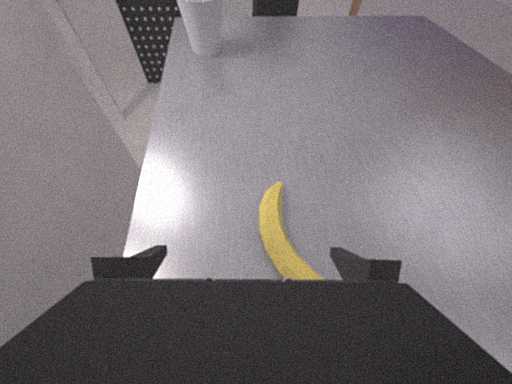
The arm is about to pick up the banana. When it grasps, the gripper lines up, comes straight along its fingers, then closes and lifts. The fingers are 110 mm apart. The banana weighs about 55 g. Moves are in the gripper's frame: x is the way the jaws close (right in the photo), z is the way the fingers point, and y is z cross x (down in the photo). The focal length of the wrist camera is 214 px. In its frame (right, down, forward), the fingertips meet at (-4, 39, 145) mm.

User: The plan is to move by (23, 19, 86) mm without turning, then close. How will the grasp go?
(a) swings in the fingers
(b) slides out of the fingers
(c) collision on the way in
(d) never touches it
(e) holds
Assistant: e

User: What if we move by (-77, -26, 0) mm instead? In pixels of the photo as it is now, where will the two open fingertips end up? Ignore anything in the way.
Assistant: (43, 209) and (217, 212)
